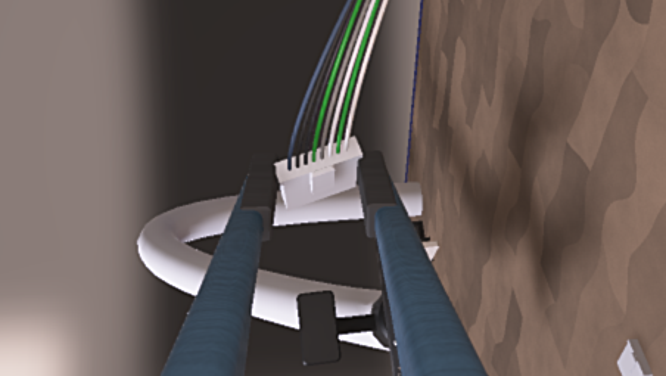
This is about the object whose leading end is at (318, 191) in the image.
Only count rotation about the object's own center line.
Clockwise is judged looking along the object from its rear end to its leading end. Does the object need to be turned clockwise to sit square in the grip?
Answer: yes
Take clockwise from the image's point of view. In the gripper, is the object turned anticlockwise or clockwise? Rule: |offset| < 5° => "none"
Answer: anticlockwise
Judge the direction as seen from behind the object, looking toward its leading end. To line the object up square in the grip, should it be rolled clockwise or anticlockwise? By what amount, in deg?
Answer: clockwise, 19°
